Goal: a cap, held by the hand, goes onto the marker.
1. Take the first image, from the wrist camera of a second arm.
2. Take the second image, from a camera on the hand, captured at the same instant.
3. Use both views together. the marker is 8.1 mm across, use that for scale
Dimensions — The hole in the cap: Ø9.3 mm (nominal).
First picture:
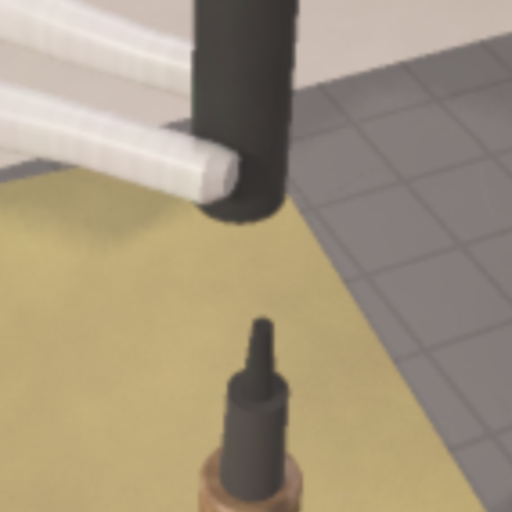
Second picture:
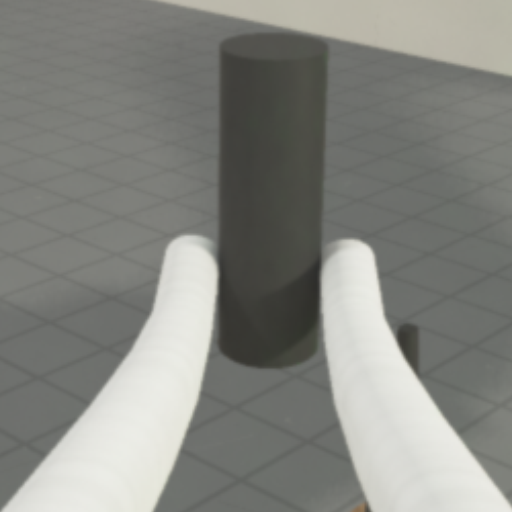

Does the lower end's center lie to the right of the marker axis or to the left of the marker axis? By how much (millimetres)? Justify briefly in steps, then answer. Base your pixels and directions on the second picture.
Lower end at (267, 346), marker at (408, 328)
Gap along the axis ≈ 2.1 mm
Pushed straight on, it lands at (267, 363)
Its miss has a component of 138.9 px to the left
Scale that way ≈ 8.56 px/mm
Offset = 138.9 / 8.56 = 16.2 mm
So: left, 16.2 mm
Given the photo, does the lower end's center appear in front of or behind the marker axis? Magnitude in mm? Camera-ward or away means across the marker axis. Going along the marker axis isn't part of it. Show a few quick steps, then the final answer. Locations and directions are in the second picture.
The second picture: lower end at (267, 346), marker at (408, 328)
The first picture: lower end at (238, 195), marker at (263, 324)
Let g be the gap along the axis, d the offset away from the second picture's camera, and s the offset to the right in the second picture
s ≈ -16.2 mm
In the second picture it looks -3.3 mm out along the axis: 0.91 g + 0.42 d + 0.02 s = -3.3
In the first picture it looks -4.1 mm across the axis (right is positive): 0.92 d - 0.39 s = -4.1
Solving: g = 2.0 mm, d = -11.3 mm
So: in front, 11.3 mm
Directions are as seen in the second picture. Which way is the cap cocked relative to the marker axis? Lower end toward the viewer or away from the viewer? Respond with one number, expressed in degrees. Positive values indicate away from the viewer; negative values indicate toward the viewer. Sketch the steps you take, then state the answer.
If it were straight, the cap would be seen about 64° from end-on
It's seen about 63° from end-on
Its rear end leans 64 - 63 = 1° toward the viewer, so its lower end points away from the viewer
So: 1
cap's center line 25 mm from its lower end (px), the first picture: (245, 19)
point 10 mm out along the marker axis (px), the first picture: (268, 259)
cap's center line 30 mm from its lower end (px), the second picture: (273, 91)
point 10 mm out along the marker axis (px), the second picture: (413, 251)
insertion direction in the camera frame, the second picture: [-0.02, 0.94, 0.33]
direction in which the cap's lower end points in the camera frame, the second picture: [-0.01, 0.94, 0.34]
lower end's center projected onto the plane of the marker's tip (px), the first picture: (237, 208)
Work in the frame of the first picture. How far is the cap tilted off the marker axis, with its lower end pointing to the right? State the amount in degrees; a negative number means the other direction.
1
